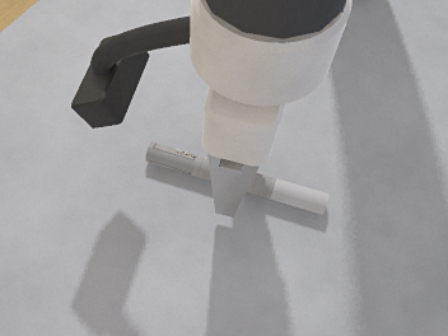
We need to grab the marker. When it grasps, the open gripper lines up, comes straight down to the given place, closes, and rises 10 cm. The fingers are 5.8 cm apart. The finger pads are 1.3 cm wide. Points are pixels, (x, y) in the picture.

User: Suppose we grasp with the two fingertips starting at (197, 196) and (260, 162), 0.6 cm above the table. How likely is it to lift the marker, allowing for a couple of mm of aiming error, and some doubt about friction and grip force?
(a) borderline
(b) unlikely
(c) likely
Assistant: a
